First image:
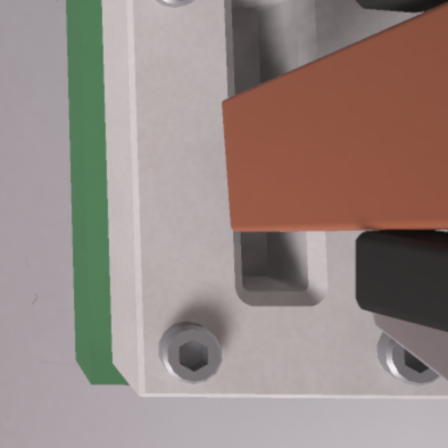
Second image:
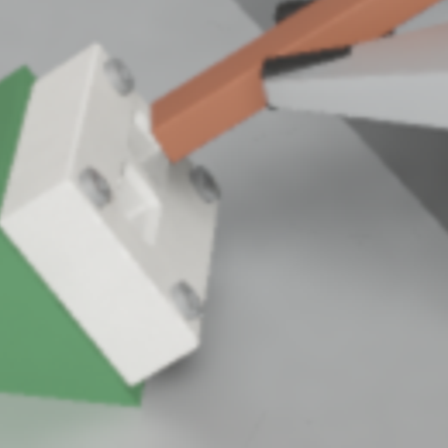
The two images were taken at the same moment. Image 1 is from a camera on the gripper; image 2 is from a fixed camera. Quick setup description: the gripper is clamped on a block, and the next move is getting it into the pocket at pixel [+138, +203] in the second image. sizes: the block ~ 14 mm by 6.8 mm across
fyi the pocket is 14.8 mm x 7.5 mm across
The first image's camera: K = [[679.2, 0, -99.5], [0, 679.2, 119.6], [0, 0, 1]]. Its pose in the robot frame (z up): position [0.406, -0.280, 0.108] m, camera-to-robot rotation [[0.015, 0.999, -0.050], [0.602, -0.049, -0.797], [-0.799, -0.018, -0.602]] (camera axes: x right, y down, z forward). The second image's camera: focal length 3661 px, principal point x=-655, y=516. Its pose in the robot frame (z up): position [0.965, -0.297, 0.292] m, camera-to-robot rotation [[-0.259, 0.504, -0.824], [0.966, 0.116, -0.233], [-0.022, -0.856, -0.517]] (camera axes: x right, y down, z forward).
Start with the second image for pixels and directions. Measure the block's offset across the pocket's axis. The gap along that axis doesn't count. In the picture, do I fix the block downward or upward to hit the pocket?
Fix it downward in the picture.

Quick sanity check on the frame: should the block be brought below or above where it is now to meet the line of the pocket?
Below

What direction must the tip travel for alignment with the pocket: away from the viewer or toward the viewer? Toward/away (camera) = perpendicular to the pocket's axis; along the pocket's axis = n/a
Toward

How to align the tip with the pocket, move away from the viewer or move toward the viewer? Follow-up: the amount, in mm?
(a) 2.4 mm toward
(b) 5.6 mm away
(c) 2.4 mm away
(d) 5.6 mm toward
d

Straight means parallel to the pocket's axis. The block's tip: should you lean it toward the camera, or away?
away
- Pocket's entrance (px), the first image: x=278, y=229
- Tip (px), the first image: x=256, y=164
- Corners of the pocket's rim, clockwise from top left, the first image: x=242, y=166, x=309, y=165, x=315, y=294, x=247, y=294
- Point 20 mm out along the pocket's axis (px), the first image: x=391, y=255
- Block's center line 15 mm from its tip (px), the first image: x=345, y=146
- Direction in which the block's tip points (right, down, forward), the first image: [0.01, 0.17, 0.99]
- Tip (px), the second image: x=159, y=134
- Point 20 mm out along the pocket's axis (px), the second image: x=242, y=138
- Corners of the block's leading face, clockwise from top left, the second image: x=147, y=103, x=170, y=136, x=172, y=165, x=149, y=132
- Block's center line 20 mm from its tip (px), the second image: x=267, y=68
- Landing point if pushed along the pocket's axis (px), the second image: x=122, y=158
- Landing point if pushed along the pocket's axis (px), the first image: x=228, y=163

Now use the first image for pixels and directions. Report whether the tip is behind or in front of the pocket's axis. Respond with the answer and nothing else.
In front

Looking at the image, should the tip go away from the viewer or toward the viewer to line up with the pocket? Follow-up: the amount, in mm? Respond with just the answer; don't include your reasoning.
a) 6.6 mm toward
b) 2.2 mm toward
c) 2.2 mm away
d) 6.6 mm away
d

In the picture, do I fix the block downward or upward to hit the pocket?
Fix it downward in the picture.

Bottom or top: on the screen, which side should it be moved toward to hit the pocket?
bottom
